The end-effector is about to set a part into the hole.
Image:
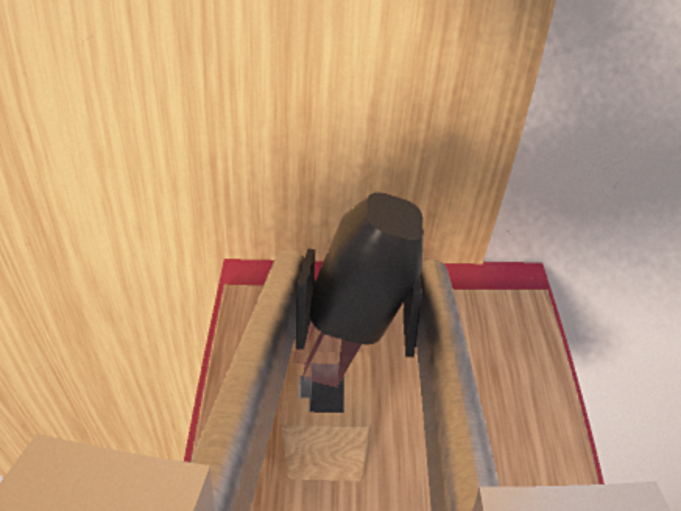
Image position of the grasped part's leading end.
(322, 358)
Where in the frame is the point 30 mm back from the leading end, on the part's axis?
(377, 251)
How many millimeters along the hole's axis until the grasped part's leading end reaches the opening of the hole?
10 mm
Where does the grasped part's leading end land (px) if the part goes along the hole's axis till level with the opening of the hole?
(322, 387)
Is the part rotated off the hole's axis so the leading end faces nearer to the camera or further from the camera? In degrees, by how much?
0°
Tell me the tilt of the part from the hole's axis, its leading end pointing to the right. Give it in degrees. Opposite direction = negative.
-17
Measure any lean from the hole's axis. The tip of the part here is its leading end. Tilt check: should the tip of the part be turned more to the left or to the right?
right
